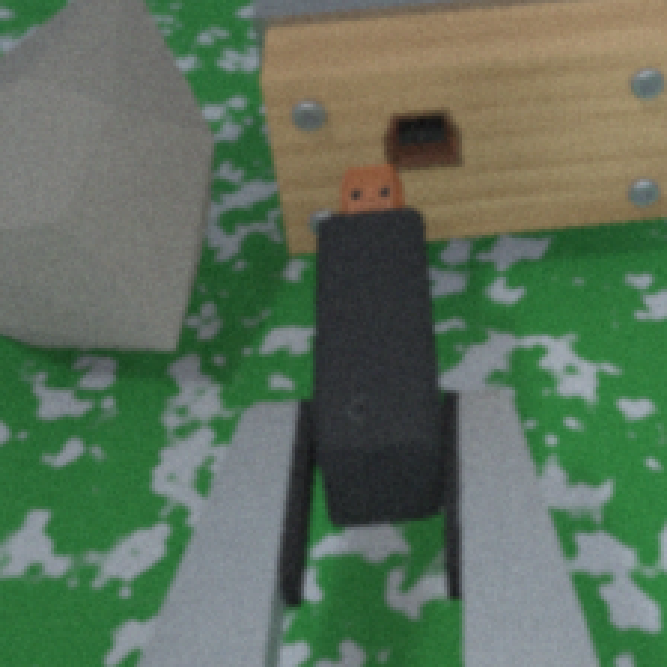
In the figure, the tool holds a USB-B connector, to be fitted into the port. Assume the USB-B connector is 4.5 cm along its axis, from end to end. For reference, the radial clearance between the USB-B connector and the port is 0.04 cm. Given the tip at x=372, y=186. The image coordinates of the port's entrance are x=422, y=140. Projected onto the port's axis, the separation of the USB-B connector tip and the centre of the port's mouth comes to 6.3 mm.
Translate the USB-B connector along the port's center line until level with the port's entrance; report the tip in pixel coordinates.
x=371, y=157
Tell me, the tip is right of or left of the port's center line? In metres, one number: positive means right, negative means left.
-0.0070
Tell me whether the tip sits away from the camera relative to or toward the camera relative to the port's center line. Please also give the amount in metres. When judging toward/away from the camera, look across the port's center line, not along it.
0.0022 m away
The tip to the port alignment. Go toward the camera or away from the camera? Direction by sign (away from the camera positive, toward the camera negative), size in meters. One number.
-0.0022
